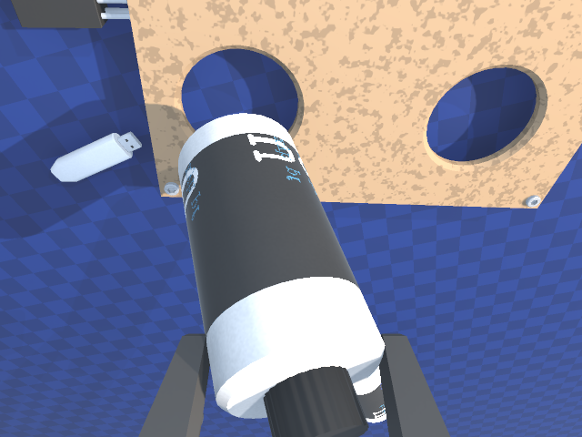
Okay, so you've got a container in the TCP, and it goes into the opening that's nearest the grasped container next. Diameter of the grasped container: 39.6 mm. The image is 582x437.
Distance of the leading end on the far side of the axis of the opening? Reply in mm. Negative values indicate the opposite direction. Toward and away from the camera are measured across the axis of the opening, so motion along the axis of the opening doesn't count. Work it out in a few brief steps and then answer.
Leading end at (237, 159), opening at (240, 110)
Gap along the axis ≈ 28.5 mm
Pushed straight in, it lands at (240, 116)
Its miss has a component of 6.2 px further from the camera
Scale that way ≈ 2.31 px/mm
Offset = 6.2 / 2.31 = 2.7 mm
Answer: +2.7
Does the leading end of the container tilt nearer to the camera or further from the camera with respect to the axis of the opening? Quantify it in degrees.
4° nearer
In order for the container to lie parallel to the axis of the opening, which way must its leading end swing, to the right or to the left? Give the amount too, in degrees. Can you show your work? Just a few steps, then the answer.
Leading end at (237, 159)
50 mm back along its center line: (274, 282)
If it were straight, that would be at (228, 277)
The difference has a component of 46.6 px to the right
At about 3.88 px/mm, that's 46.6 / 3.88 = 12.0 mm
Its back end leans asin(12.0 / 50) = 14° that way, so its leading end points to the left
Answer: 14° right
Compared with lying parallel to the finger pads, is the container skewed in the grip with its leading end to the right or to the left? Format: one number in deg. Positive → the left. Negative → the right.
+16
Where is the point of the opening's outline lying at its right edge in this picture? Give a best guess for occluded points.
(298, 116)
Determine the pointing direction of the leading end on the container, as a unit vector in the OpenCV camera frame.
[-0.28, -0.74, 0.61]
